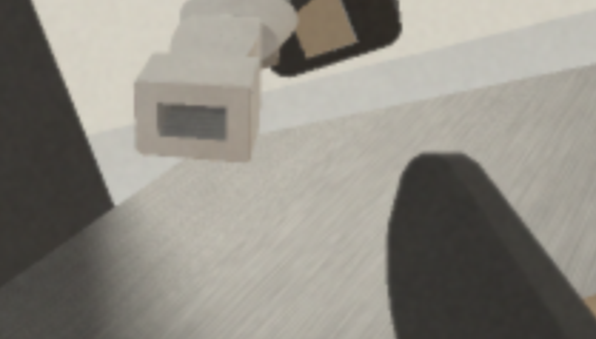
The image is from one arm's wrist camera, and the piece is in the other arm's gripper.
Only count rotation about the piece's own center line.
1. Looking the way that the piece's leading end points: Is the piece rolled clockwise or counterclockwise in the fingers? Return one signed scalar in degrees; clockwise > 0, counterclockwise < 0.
-22.7

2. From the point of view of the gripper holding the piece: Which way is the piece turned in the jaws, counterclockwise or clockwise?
Counterclockwise

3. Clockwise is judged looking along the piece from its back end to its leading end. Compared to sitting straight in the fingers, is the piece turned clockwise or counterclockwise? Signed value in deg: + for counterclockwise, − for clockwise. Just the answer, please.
22.7
